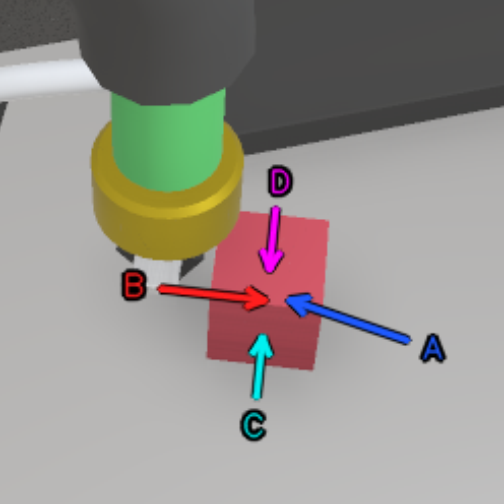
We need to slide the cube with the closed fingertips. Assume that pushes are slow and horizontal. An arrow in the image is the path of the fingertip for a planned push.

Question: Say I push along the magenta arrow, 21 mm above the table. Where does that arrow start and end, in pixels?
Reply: From (275, 209) to (269, 268)

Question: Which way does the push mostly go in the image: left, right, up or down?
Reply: down

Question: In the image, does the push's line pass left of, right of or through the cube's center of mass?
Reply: Through it

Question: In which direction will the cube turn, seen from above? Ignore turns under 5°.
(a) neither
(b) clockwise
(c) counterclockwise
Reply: a
